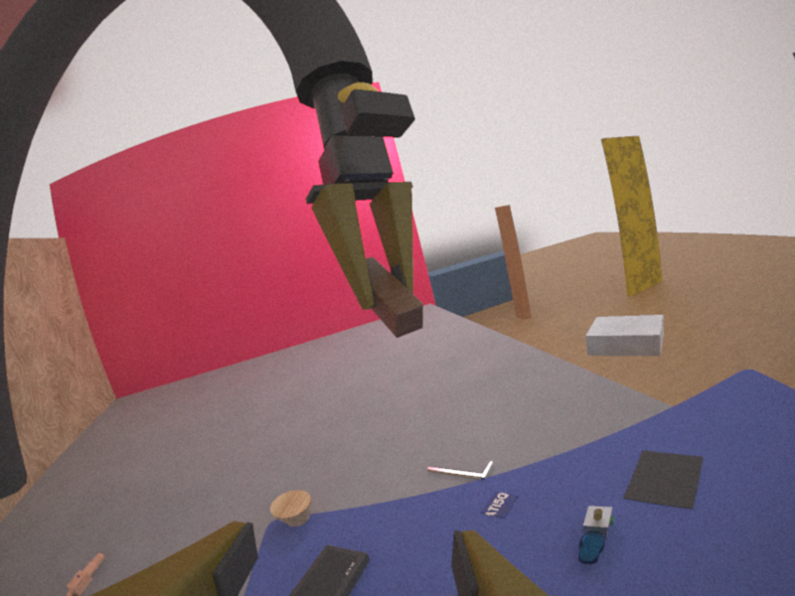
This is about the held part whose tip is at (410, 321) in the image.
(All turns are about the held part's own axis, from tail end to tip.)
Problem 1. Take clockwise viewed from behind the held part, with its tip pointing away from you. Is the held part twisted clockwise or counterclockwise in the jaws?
clockwise
